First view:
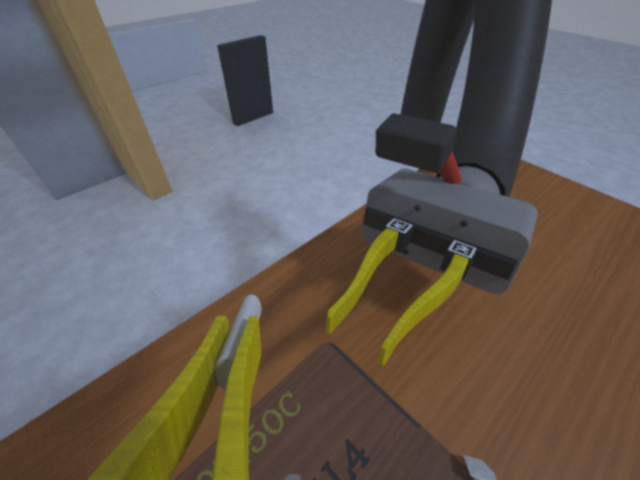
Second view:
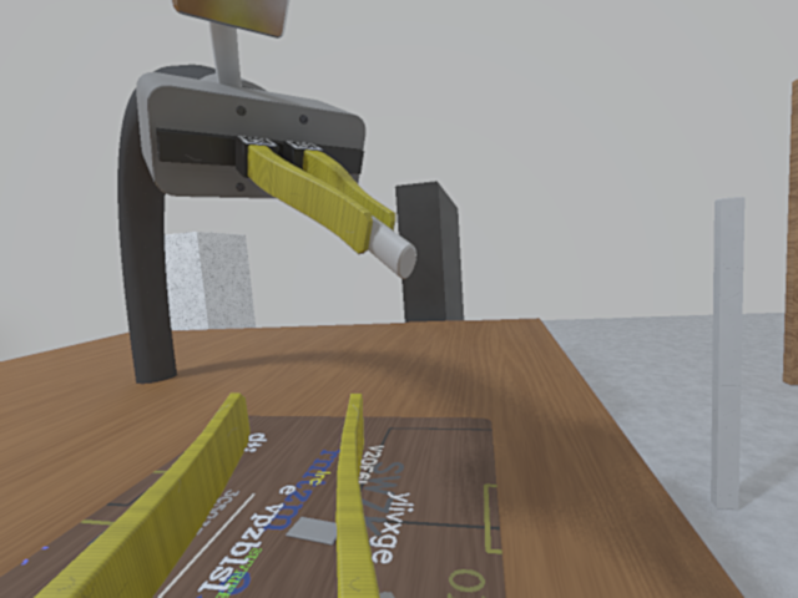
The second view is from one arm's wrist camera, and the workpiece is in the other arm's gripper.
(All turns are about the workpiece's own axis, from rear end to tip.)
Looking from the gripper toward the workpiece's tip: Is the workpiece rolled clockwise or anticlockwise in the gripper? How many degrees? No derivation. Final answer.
4° clockwise
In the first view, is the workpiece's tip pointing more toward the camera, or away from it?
Away
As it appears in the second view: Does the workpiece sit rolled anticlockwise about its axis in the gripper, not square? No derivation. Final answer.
Yes
